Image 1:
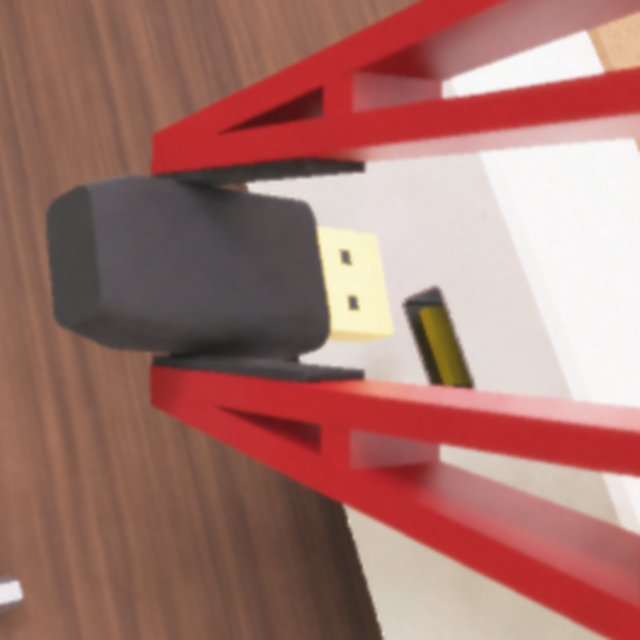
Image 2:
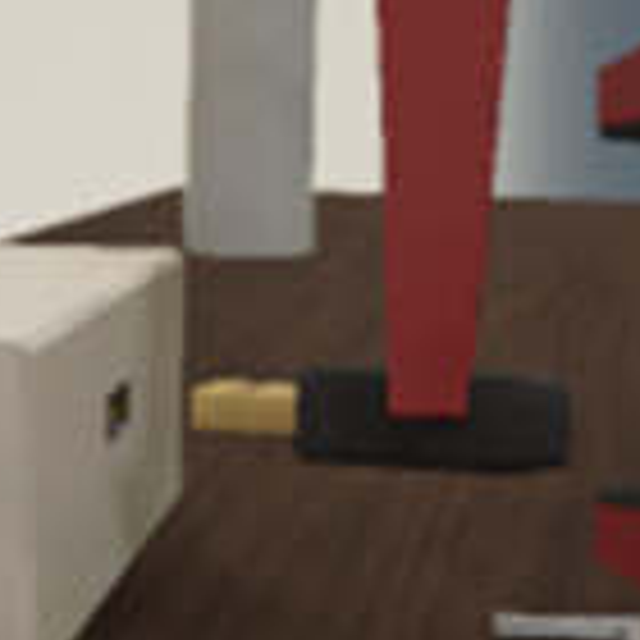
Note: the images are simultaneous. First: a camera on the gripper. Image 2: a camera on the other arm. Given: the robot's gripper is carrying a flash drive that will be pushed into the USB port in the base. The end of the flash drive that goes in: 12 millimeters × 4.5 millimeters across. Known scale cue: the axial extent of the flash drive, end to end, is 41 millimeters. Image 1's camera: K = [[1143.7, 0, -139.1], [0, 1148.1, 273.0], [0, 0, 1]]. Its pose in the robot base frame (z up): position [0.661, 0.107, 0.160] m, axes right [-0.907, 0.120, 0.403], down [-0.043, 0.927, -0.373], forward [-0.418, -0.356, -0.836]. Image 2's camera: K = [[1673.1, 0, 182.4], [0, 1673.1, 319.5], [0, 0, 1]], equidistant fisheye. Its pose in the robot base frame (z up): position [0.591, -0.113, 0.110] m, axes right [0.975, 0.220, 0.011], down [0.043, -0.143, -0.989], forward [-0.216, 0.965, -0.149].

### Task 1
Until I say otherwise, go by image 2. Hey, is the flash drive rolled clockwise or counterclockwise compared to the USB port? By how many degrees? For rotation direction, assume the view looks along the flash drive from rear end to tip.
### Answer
6° clockwise
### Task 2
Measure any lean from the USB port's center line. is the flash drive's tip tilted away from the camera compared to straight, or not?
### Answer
yes
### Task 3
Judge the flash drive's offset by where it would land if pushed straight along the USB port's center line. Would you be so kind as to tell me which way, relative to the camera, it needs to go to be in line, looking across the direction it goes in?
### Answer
Away from the camera
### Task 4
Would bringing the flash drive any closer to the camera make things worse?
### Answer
Yes
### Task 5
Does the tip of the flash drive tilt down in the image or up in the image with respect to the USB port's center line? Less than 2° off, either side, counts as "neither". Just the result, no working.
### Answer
neither
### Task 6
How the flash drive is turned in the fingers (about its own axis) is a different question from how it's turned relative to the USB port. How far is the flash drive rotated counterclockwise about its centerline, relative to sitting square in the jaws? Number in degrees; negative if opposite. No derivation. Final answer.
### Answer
16
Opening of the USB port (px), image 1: (437, 344)
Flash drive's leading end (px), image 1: (370, 289)
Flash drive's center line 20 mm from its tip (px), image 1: (235, 274)
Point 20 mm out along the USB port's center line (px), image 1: (315, 348)
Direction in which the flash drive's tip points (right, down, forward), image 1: [0.91, 0.09, 0.40]
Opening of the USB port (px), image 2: (117, 410)
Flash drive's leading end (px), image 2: (204, 404)
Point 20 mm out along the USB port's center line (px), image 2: (285, 418)
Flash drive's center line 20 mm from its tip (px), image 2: (379, 414)
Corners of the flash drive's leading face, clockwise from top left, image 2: (191, 389), (217, 381), (216, 419), (190, 429)
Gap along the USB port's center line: 11.4 mm
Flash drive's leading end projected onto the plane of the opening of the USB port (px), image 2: (106, 400)
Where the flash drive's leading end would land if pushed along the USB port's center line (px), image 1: (438, 289)
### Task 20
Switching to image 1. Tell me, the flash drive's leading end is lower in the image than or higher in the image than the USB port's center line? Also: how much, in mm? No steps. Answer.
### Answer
6.6 mm higher
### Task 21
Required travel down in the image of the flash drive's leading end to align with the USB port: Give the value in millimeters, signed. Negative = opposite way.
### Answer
6.6
